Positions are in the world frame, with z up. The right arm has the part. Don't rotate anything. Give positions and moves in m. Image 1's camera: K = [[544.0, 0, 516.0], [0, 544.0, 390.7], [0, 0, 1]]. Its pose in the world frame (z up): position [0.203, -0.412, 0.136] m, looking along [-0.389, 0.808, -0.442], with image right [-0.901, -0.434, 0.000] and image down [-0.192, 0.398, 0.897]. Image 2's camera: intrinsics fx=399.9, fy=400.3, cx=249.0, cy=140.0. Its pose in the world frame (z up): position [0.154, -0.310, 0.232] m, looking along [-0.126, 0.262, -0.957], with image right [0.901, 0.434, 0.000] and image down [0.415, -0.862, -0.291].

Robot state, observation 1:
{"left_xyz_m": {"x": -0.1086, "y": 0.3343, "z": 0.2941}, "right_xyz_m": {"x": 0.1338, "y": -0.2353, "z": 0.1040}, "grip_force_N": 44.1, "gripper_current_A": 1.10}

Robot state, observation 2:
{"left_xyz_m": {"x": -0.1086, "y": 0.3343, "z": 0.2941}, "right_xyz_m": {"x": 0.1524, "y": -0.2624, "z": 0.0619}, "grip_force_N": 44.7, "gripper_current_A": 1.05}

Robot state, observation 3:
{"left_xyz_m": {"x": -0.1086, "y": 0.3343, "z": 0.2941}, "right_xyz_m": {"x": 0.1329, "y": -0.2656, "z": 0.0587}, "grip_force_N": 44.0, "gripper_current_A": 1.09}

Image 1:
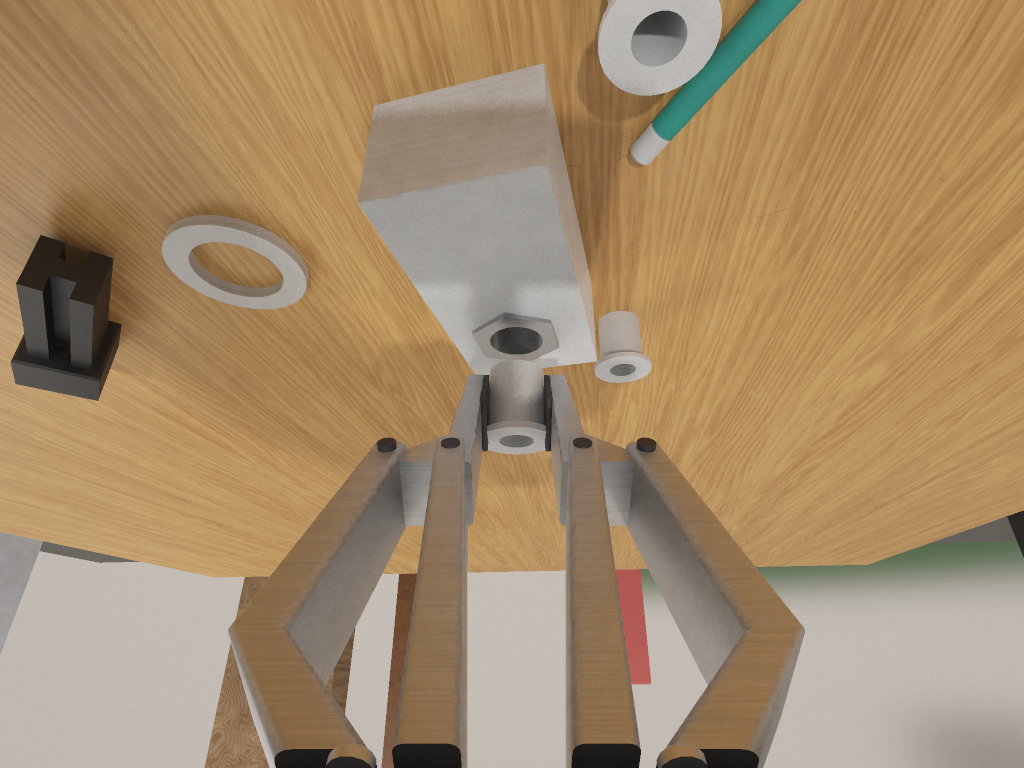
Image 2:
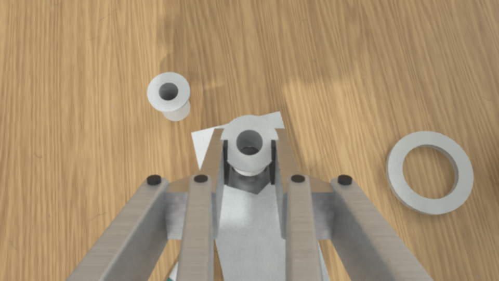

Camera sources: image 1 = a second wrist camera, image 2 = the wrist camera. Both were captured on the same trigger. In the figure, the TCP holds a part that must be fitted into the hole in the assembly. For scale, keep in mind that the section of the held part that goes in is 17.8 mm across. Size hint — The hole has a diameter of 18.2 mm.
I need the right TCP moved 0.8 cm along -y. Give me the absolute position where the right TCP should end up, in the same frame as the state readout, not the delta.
{"x": 0.1329, "y": -0.2736, "z": 0.0587}
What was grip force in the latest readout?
44.0 N
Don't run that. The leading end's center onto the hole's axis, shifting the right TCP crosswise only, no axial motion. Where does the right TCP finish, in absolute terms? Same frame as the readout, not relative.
{"x": 0.1330, "y": -0.2657, "z": 0.0587}
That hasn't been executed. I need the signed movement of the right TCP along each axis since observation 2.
{"x": -0.0195, "y": -0.0032, "z": -0.0032}
